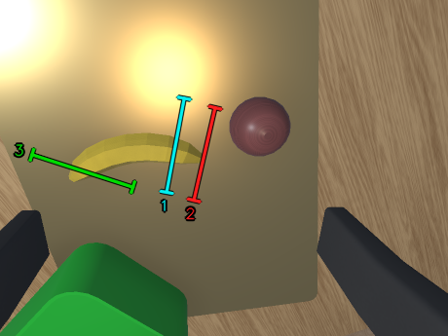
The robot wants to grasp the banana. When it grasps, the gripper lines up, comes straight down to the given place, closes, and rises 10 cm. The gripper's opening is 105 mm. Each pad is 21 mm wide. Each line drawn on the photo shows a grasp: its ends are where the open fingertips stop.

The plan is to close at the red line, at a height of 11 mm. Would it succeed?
No
